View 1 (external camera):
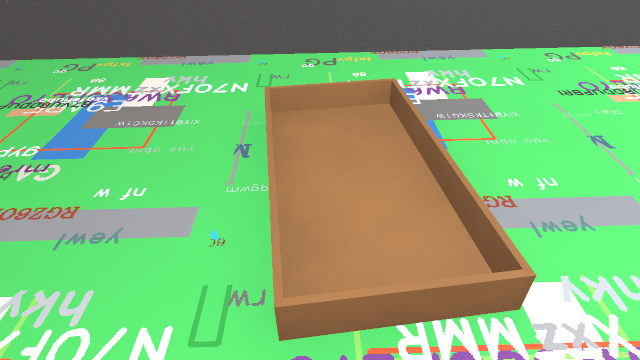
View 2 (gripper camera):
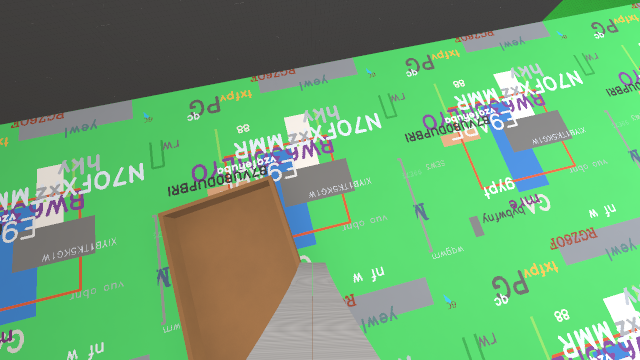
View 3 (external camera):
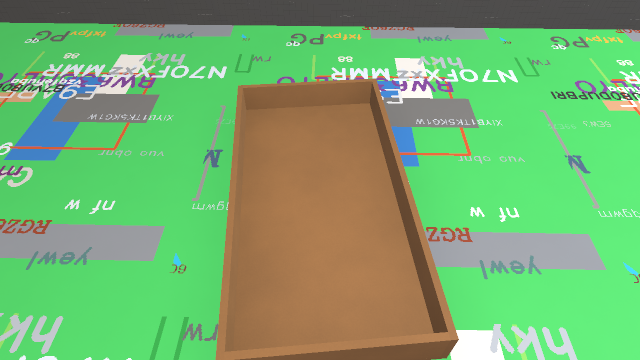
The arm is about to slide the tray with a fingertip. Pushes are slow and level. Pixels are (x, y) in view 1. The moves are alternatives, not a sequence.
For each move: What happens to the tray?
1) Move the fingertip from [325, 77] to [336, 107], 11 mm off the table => It slides along with almost no turn.
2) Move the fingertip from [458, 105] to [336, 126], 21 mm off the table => It slides, and turns counterclockwise by about 25° (seen from above).
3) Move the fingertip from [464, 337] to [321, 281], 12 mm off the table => It slides, and turns clockwise by about 15° (seen from above).
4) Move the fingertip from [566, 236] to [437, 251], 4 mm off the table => It slides, and turns clockwise by about 15° (seen from above).
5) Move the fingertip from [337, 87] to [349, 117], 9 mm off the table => It slides along with almost no turn.
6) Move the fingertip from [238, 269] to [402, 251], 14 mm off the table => It slides, and turns counterclockwise by about 25° (seen from above).
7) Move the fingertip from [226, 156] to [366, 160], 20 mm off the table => It slides along with almost no turn.
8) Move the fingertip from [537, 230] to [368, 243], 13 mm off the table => It slides, and turns clockwise by about 30° (seen from above).
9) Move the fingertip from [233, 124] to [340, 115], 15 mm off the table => It slides, and turns clockwise by about 25° (seen from above).
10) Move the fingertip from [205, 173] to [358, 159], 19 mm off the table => It slides along with almost no turn.
